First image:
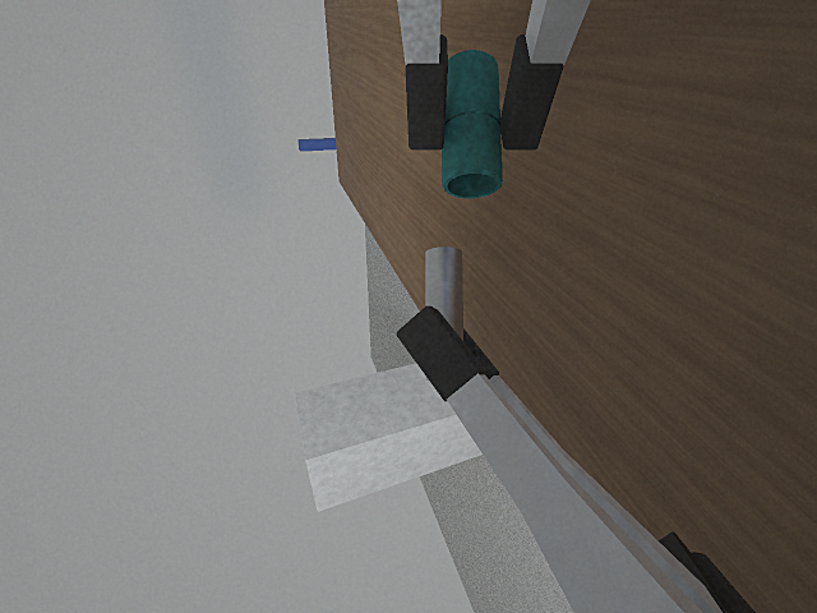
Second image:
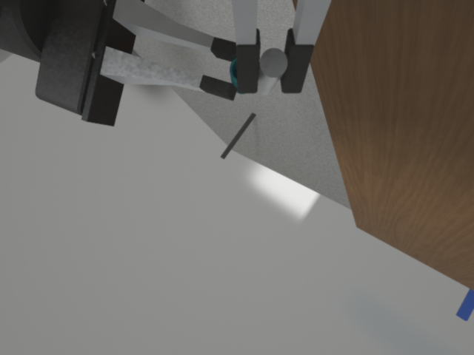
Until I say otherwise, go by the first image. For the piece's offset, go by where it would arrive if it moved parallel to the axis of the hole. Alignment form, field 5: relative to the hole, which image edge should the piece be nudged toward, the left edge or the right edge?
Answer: Right edge
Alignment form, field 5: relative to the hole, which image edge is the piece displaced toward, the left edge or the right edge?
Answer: Left edge
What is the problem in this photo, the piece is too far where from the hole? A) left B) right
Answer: A
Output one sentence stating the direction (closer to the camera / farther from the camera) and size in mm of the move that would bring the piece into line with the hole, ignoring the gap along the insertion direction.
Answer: Move it 13.5 mm closer to the camera.
